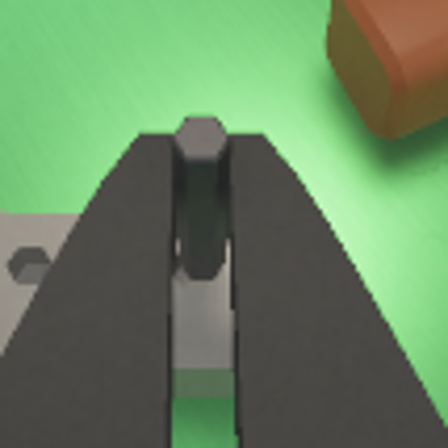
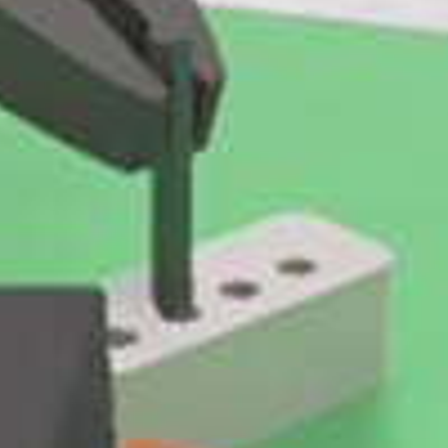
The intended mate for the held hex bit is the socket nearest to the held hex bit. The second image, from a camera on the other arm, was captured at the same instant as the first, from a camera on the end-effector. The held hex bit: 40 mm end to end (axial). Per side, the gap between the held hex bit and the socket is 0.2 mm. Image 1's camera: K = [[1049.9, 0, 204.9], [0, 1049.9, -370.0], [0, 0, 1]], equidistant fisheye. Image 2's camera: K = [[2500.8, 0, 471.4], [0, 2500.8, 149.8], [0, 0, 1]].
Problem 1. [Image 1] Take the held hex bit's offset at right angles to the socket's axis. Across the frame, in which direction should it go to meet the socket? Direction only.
left
